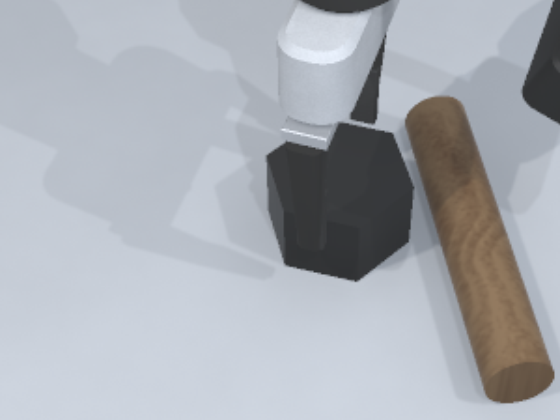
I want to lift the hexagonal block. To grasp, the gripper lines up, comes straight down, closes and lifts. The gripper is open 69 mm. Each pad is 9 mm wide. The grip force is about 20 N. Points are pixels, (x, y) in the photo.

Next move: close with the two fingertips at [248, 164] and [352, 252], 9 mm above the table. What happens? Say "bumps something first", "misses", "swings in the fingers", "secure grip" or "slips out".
bumps something first
